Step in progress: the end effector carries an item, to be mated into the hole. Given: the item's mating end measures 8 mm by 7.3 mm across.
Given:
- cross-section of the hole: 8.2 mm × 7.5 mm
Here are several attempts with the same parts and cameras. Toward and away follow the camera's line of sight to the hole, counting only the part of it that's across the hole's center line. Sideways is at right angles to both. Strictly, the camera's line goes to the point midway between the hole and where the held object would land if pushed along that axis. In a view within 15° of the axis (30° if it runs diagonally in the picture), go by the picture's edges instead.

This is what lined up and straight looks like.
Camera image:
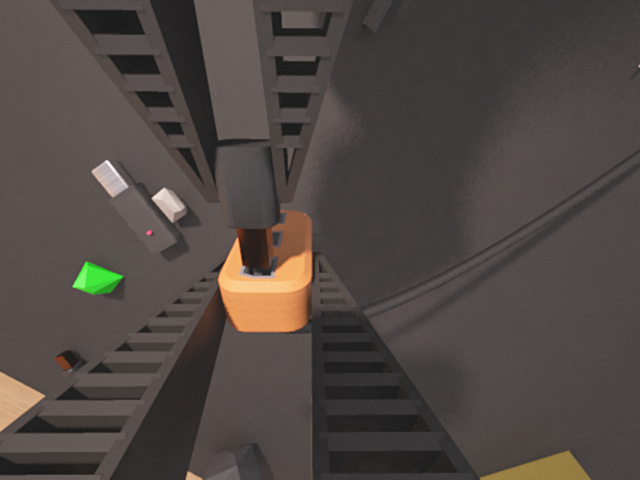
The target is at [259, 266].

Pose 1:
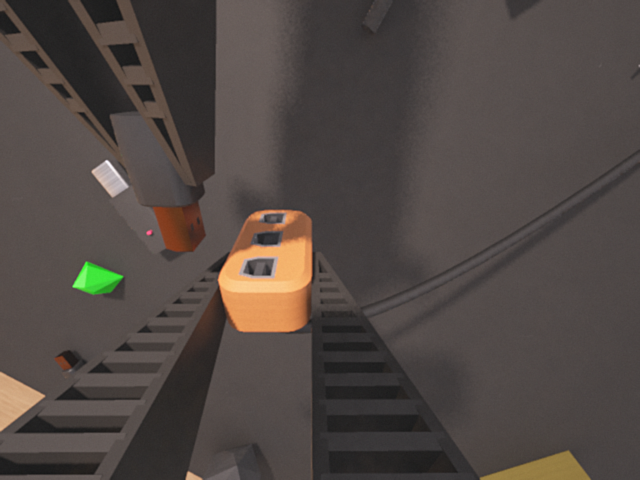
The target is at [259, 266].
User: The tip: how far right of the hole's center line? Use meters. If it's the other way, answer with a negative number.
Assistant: -0.017
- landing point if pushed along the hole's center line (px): [192, 267]

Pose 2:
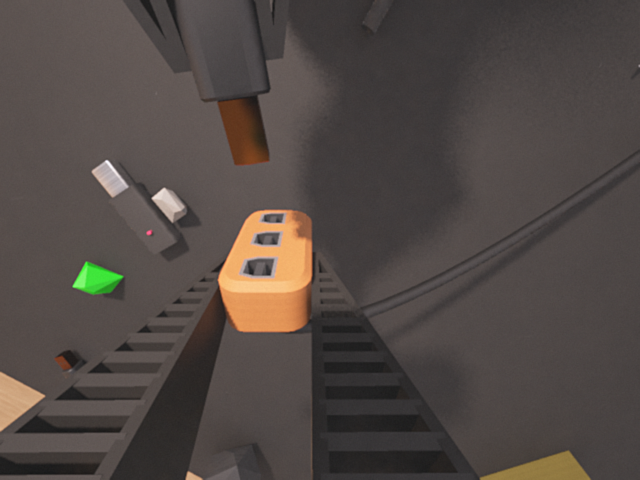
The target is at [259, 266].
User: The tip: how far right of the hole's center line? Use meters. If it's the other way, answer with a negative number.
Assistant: 0.001
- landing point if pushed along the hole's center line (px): [264, 266]

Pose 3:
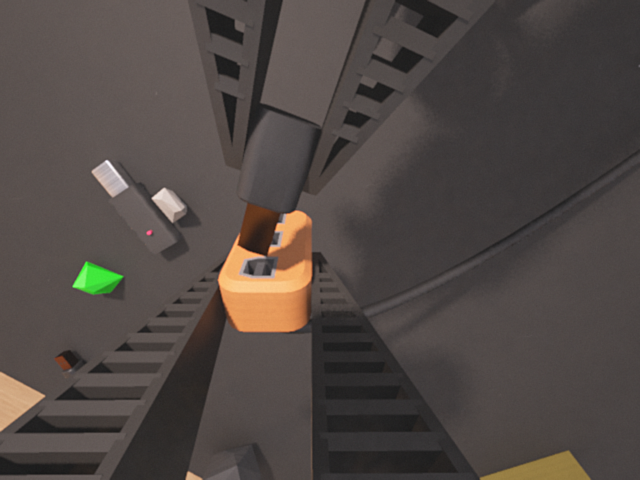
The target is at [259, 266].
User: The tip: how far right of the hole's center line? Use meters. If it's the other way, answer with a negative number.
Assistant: 0.000
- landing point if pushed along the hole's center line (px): [258, 274]

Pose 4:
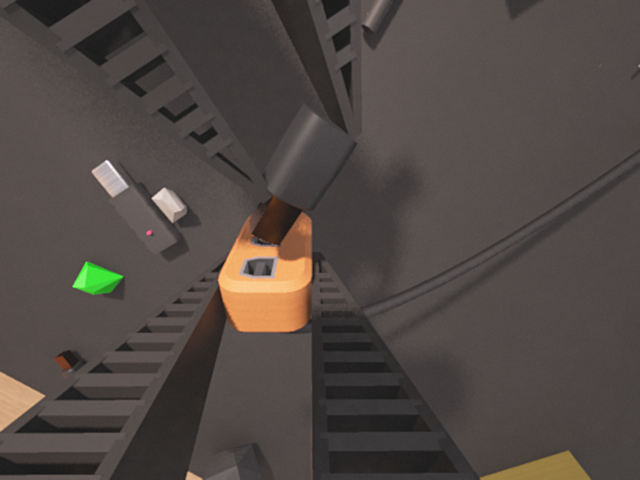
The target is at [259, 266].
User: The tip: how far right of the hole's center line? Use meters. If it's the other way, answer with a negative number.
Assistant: 0.002
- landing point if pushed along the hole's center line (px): [266, 267]

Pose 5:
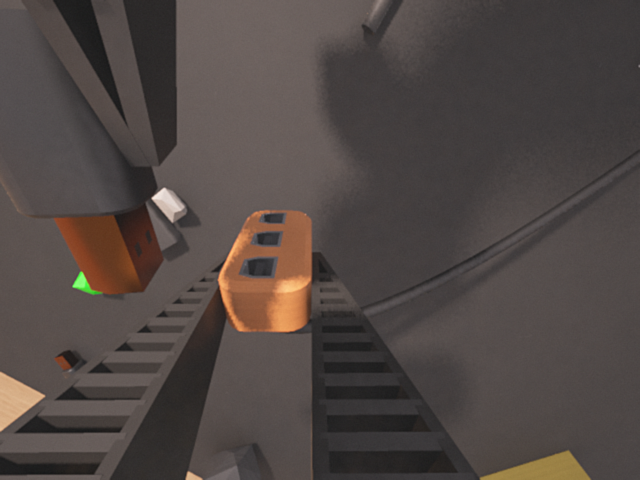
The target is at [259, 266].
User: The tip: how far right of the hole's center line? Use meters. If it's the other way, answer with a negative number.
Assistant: -0.023
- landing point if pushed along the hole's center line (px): [162, 353]

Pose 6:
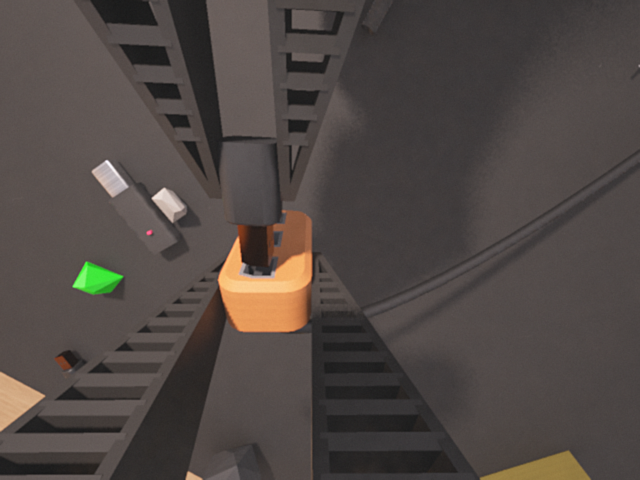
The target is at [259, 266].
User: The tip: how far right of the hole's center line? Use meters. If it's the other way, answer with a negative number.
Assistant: 0.000
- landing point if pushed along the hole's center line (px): [258, 266]

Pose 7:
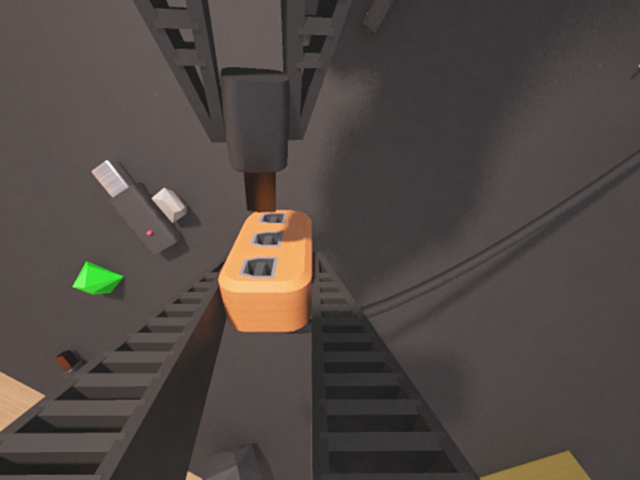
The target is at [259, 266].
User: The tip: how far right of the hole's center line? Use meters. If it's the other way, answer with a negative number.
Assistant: 0.002
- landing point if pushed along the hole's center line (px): [265, 252]
